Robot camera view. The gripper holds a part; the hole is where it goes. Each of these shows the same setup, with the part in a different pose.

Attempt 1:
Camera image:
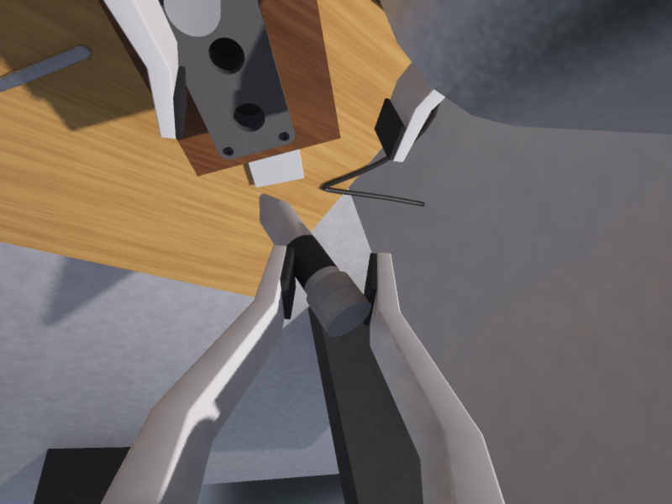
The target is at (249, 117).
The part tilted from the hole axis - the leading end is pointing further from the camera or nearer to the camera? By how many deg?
0°
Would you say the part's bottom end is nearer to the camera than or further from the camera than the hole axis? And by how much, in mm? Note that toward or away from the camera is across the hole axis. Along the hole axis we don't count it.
further, 5.2 mm
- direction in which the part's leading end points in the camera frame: [-0.51, -0.66, 0.54]
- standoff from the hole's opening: 56.5 mm

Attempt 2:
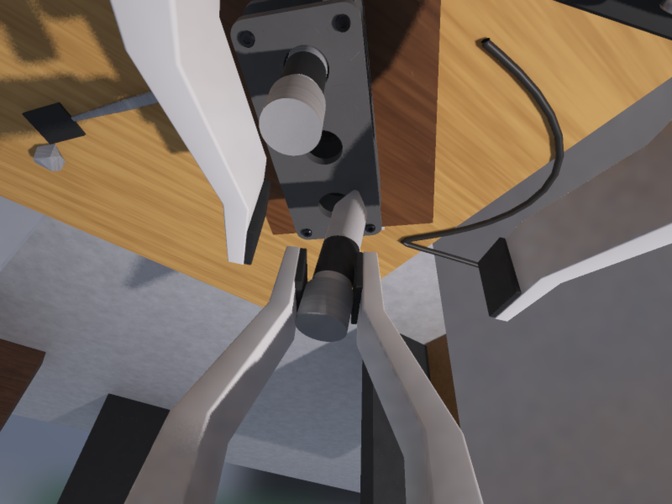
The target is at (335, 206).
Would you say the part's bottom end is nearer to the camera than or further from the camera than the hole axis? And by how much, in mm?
nearer, 9.2 mm
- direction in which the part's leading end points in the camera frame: [0.20, -0.73, 0.66]
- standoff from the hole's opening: 1.1 mm

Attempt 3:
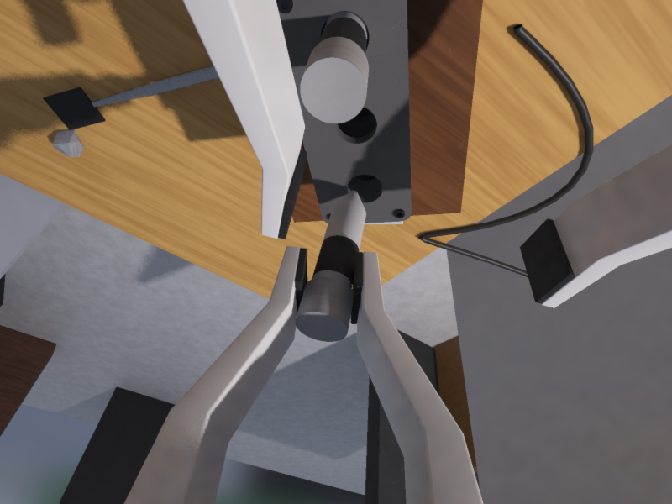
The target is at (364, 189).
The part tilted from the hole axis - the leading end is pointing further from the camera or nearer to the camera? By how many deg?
0°
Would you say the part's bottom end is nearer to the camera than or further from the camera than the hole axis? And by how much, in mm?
further, 0.8 mm
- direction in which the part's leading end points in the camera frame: [0.19, -0.73, 0.66]
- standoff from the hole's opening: 2.6 mm

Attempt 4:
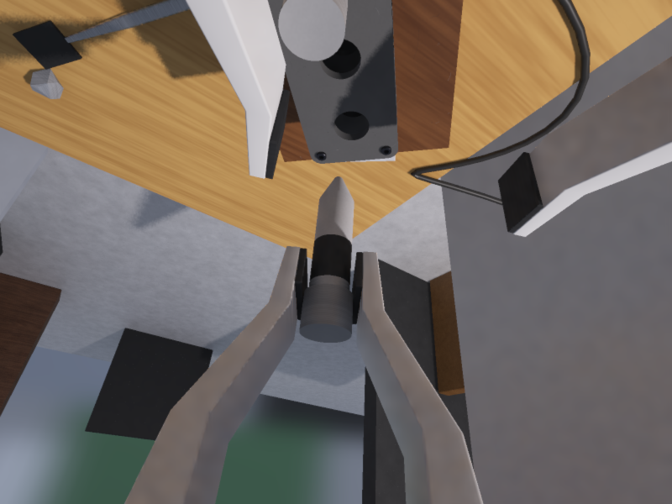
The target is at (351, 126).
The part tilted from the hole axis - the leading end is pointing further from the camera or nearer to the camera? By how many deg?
0°
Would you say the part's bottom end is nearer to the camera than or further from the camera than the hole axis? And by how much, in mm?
further, 7.4 mm
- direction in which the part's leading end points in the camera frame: [0.07, -0.84, 0.54]
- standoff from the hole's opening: 25.5 mm

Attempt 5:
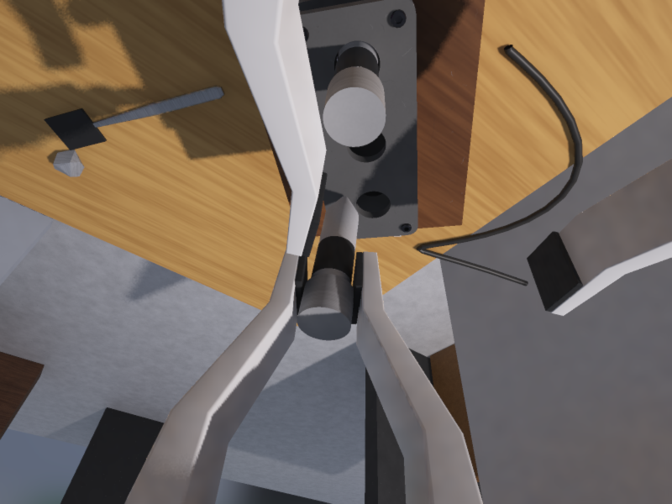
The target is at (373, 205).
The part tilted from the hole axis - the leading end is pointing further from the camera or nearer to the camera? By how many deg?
further, 3°
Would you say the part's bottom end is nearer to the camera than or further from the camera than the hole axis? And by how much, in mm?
nearer, 4.8 mm
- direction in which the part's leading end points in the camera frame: [0.12, -0.67, 0.73]
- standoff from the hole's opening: 2.3 mm

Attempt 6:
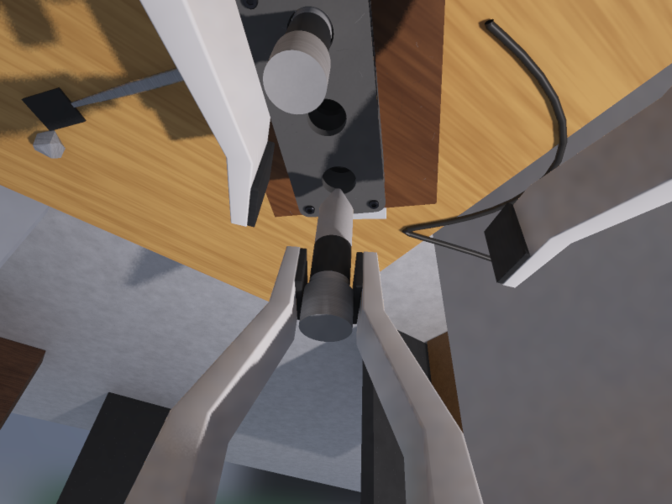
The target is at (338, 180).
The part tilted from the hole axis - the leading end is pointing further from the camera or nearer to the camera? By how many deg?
0°
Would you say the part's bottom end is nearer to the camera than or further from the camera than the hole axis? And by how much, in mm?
0.0 mm
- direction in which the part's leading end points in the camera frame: [0.07, -0.74, 0.67]
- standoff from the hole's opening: 7.6 mm

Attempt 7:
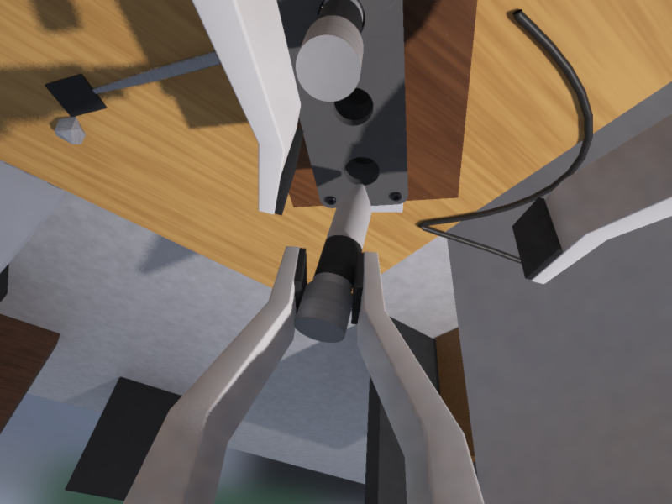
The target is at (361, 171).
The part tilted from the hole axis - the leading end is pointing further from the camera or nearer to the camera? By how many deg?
nearer, 4°
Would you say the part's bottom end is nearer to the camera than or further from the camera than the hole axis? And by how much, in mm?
0.0 mm
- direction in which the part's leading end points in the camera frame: [0.24, -0.78, 0.58]
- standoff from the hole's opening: 10.6 mm

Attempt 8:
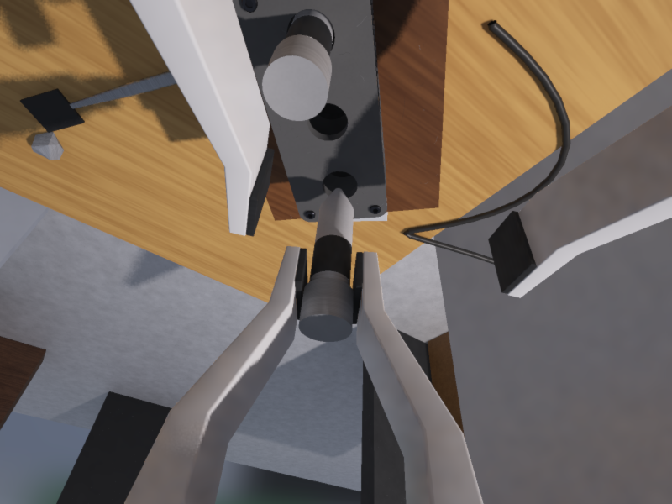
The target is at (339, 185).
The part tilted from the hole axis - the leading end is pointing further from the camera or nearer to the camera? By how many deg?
0°
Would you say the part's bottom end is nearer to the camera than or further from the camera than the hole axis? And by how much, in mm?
further, 0.1 mm
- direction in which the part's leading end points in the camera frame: [0.07, -0.74, 0.66]
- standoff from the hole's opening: 3.7 mm
